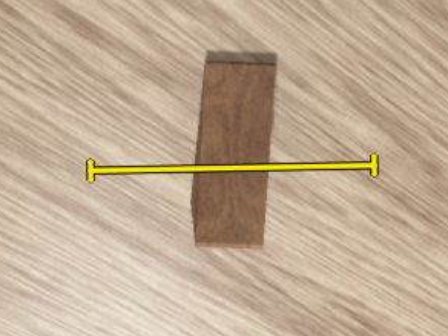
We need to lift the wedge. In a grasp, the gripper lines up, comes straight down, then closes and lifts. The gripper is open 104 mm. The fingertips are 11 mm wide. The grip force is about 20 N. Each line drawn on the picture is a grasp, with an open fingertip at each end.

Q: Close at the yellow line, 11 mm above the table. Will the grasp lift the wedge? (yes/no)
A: yes
